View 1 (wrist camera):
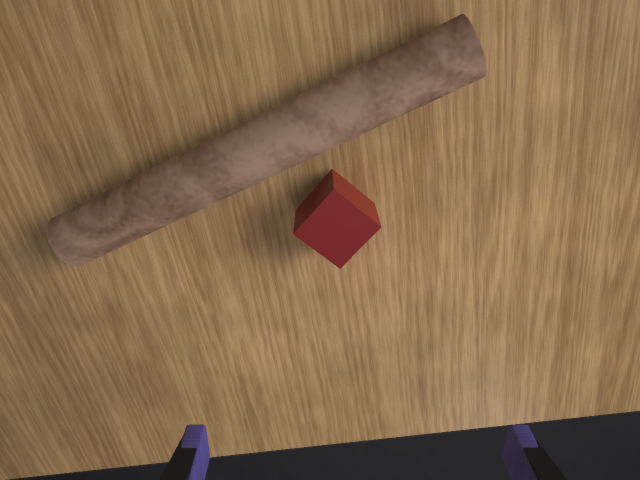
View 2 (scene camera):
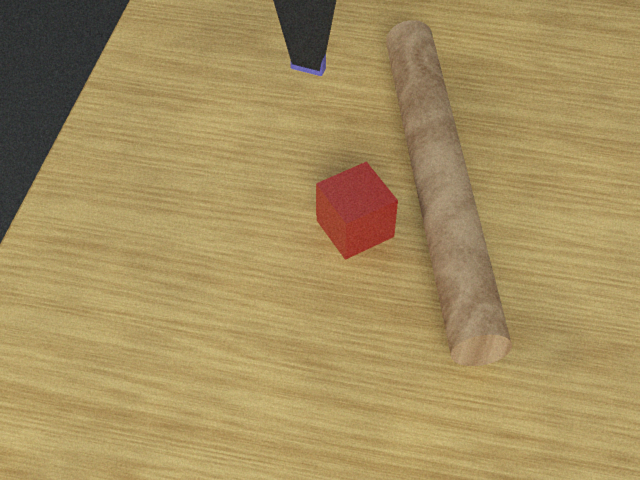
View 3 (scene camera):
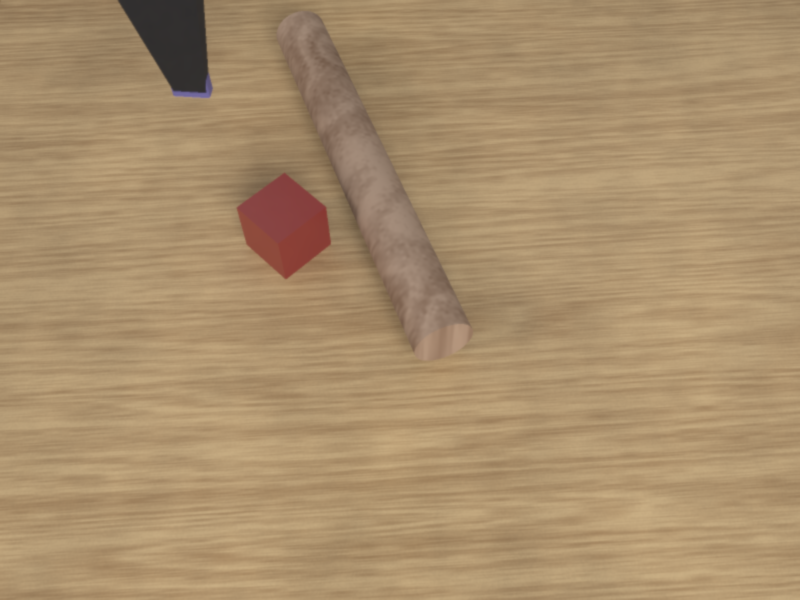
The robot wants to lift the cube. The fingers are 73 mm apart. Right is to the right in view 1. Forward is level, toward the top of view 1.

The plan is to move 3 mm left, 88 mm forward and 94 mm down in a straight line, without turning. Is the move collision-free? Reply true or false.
true
